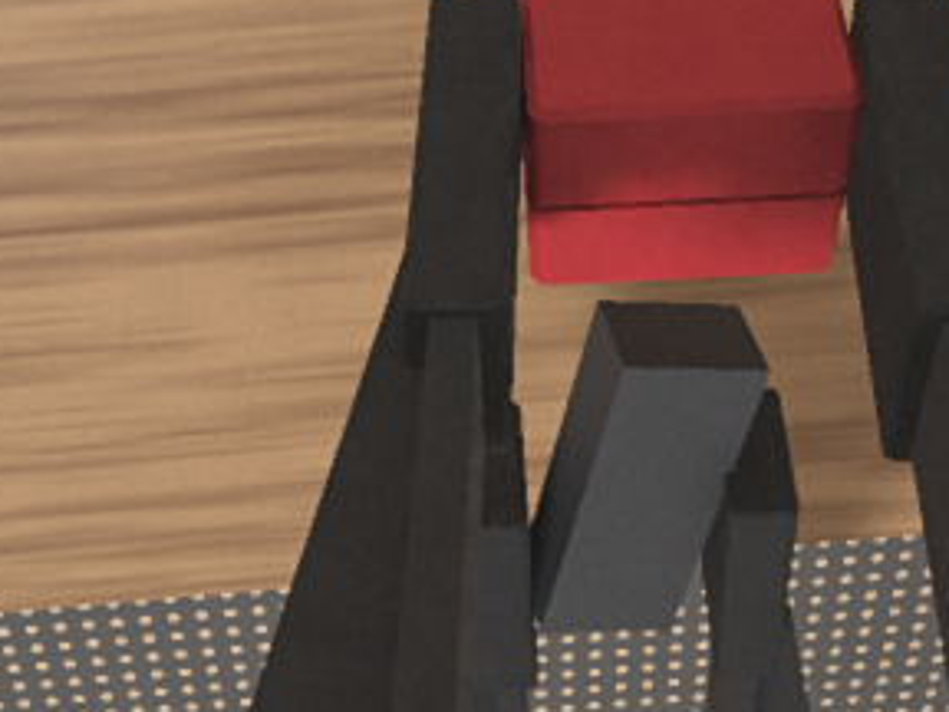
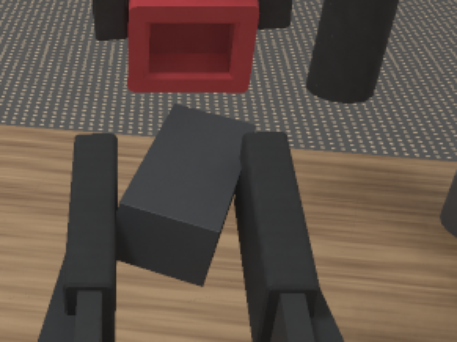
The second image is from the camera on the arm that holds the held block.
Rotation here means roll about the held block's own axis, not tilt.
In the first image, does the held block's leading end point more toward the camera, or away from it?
toward
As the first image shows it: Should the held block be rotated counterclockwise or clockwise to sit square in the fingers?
clockwise
